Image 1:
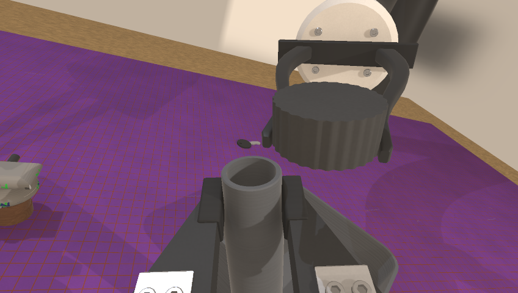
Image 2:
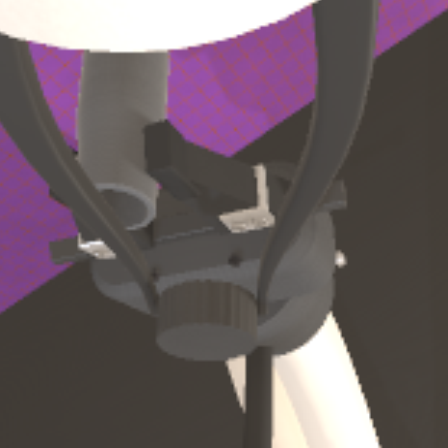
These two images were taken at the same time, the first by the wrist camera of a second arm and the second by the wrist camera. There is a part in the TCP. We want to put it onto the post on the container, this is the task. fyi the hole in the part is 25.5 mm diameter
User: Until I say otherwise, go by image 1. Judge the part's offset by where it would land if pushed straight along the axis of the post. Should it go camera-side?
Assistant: No.
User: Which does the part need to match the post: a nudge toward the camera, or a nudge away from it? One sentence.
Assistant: It needs a nudge away from the camera.
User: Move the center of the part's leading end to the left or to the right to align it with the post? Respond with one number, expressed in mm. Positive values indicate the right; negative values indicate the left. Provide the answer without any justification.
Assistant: -24.3
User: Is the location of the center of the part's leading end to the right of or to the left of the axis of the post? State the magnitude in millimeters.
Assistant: right, 24.3 mm
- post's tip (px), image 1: (251, 171)
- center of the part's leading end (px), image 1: (323, 141)
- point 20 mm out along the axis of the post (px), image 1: (249, 126)
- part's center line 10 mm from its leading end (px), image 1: (326, 110)
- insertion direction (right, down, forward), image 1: [0.03, 0.86, 0.50]
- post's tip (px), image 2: (114, 209)
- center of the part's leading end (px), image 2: (208, 302)
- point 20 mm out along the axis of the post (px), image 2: (110, 269)
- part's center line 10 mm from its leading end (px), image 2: (207, 332)
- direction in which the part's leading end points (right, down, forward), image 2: [0.00, -0.94, 0.33]
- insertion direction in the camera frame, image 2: [0.00, -0.94, 0.33]
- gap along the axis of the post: 24.3 mm
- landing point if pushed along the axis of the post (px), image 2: (209, 233)
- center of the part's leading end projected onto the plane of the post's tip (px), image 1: (317, 204)
